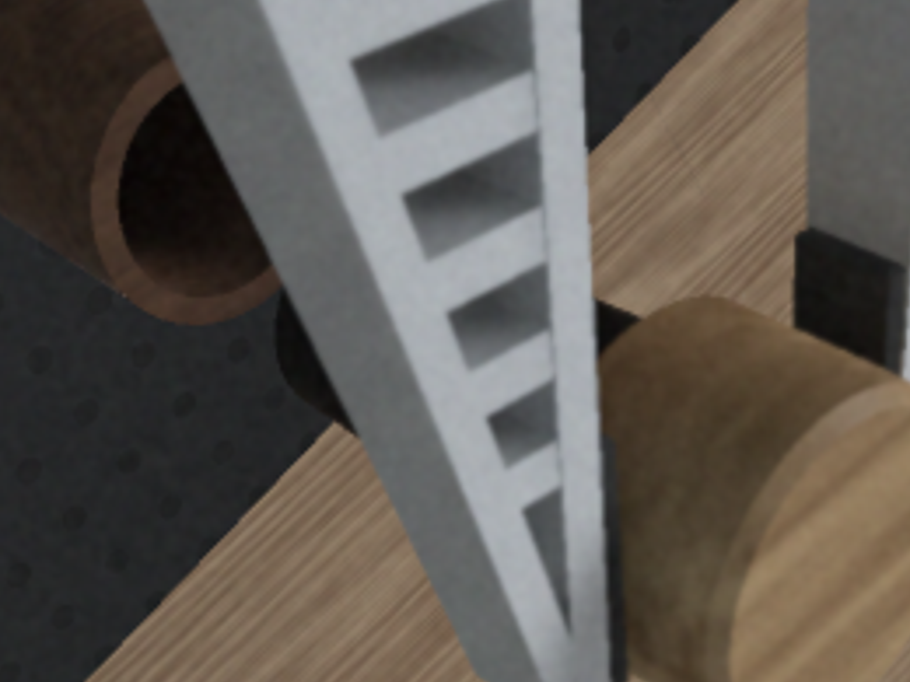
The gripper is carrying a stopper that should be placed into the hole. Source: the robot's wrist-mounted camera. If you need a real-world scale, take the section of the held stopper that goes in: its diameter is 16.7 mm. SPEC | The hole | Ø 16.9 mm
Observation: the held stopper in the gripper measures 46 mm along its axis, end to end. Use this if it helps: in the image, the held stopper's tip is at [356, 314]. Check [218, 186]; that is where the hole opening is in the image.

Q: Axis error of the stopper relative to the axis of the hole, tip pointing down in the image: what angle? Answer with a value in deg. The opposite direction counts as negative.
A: 2.7
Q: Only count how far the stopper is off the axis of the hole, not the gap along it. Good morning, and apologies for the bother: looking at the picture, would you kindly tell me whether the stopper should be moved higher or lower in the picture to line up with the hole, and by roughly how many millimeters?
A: Higher, by 2.7 mm
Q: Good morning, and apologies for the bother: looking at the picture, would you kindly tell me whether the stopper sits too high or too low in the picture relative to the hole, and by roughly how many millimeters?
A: Too low, by 2.7 mm
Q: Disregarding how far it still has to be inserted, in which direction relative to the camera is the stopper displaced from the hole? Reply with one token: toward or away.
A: away
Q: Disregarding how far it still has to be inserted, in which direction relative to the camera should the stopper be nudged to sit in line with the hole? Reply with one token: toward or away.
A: toward
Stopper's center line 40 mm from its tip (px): [776, 537]
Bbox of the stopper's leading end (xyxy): [274, 215, 432, 410]
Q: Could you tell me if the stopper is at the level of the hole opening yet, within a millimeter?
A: No
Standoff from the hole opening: 15.4 mm
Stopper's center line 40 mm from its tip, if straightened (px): [761, 564]
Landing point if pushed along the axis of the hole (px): [229, 236]
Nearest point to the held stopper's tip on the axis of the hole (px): [347, 264]
